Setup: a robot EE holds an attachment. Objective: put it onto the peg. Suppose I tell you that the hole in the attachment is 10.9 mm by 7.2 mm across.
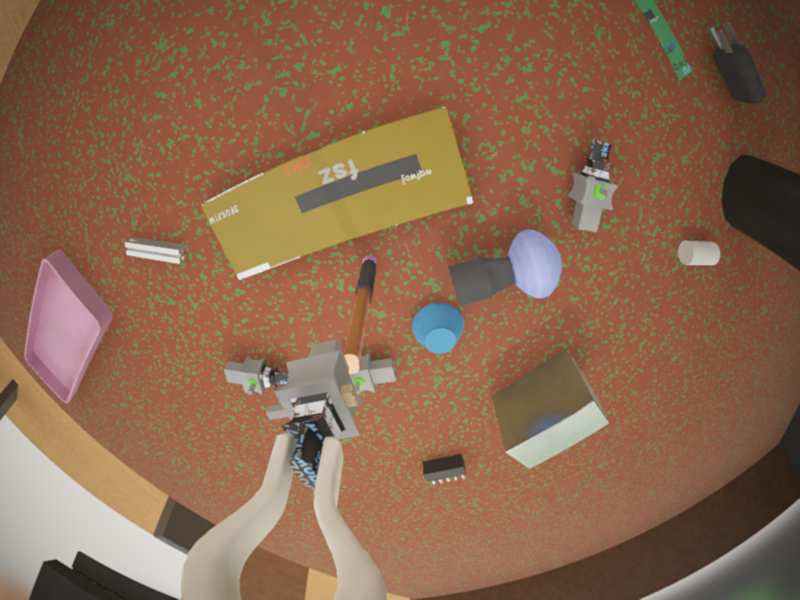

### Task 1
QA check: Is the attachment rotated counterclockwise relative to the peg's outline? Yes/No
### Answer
Yes

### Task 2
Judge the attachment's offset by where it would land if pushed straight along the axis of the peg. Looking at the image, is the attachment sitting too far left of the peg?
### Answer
Yes

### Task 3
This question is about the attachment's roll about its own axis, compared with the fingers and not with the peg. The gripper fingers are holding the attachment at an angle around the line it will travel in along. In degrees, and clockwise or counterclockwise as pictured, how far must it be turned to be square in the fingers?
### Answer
16.0 degrees, clockwise

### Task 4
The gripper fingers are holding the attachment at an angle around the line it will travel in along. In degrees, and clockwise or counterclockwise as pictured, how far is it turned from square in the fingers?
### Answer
16.0 degrees, counterclockwise

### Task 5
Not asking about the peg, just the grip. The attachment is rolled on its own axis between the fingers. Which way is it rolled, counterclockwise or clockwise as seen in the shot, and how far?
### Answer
Counterclockwise, 16.0°

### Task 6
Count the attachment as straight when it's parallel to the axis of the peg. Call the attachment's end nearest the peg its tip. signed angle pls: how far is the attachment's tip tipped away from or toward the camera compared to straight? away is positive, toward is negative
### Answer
+6.5°

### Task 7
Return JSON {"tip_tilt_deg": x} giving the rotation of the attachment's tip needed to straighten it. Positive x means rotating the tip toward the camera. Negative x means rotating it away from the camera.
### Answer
{"tip_tilt_deg": 6.5}

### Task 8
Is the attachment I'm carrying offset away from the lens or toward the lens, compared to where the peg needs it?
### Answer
It's offset toward the lens.

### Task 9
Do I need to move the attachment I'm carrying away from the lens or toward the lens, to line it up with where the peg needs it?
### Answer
I need to move it away from the lens.
